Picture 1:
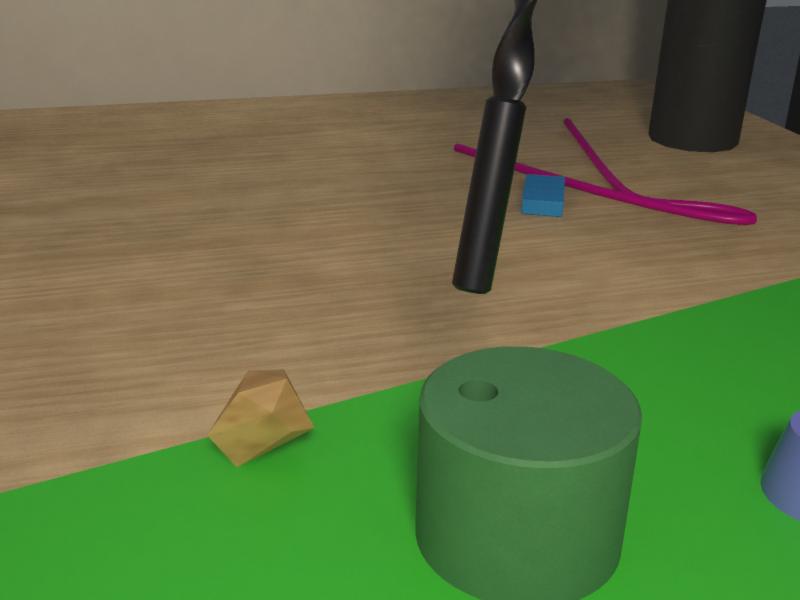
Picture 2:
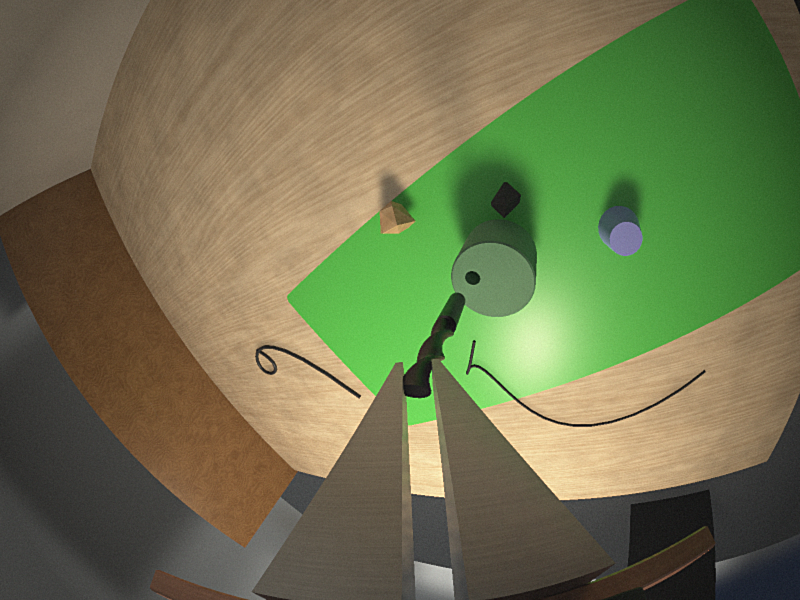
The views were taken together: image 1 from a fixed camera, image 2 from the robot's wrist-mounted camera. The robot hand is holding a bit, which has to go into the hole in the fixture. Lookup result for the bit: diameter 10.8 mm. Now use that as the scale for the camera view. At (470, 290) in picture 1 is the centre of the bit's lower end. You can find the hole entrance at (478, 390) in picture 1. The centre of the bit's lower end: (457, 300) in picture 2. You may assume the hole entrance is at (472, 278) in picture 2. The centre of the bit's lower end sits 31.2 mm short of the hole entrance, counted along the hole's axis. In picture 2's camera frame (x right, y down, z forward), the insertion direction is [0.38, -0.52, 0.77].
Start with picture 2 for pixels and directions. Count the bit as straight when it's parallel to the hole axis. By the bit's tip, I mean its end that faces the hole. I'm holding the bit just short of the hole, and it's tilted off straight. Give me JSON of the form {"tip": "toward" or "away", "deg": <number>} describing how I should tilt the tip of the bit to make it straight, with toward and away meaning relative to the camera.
{"tip": "toward", "deg": 19.1}
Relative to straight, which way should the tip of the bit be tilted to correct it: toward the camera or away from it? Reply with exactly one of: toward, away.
toward
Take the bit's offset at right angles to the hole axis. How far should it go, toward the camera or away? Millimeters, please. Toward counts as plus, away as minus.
+1 mm
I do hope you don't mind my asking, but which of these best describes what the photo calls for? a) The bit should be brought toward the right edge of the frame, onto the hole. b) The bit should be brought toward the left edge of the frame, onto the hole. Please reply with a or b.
a
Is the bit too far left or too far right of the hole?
left
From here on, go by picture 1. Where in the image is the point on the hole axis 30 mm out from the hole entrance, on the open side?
(484, 295)
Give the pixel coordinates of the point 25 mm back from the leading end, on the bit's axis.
(488, 198)
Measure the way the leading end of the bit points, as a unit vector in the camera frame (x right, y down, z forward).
[-0.17, 0.97, 0.15]
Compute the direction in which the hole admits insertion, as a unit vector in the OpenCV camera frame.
[-0.02, 0.90, 0.44]
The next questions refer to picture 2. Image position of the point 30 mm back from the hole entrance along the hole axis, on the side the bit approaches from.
(463, 300)
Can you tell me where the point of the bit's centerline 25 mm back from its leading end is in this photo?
(452, 311)
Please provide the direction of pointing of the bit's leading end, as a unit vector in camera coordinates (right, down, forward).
[0.28, -0.25, 0.93]
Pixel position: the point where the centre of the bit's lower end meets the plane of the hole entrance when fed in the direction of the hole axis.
(467, 277)
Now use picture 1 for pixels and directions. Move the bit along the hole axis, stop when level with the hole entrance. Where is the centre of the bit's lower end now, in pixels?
(464, 389)
